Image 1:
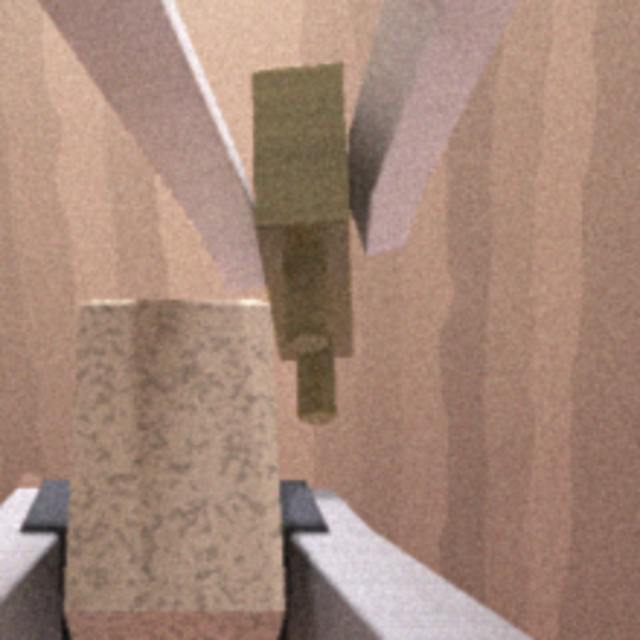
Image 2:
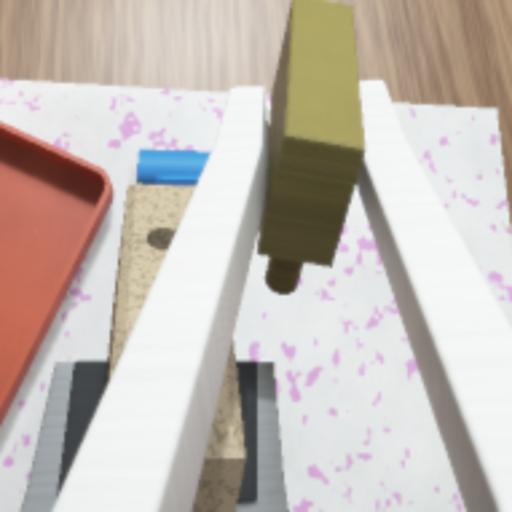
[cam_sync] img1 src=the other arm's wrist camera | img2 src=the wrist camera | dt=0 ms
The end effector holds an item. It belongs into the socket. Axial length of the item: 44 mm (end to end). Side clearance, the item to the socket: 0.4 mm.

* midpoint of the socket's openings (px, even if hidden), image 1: [158, 422]
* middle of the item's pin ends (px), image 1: [313, 384]
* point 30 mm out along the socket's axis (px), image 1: [159, 264]
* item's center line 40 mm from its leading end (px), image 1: [306, 176]
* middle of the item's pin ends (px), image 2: [284, 221]
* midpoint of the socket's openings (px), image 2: [163, 290]
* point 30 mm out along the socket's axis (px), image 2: [180, 168]
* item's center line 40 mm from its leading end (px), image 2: [320, 75]
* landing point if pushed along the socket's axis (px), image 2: [275, 265]
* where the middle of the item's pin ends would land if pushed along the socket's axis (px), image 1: [317, 447]
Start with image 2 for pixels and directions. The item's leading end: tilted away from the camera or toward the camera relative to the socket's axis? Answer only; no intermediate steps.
away
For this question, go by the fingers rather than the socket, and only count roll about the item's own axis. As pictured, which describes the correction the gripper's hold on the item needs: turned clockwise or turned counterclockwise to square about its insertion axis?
It needs to be turned counterclockwise.
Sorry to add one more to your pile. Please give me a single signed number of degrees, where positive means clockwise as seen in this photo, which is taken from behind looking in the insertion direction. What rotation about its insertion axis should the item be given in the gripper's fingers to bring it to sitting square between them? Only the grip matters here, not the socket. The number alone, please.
-2
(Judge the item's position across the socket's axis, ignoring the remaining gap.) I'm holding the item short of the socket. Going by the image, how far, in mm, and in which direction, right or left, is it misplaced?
23.6 mm, right
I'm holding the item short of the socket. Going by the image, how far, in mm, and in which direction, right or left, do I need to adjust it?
23.6 mm, left
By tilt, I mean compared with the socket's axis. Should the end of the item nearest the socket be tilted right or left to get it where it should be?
right
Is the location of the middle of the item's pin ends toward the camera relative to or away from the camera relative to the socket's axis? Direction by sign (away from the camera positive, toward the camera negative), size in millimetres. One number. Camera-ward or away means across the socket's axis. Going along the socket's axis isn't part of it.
13.0
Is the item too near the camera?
No
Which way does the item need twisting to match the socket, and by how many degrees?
Counterclockwise, 9°
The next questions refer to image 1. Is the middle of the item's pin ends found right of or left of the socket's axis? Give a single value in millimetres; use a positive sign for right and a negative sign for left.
25.0
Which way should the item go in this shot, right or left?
It should go left.
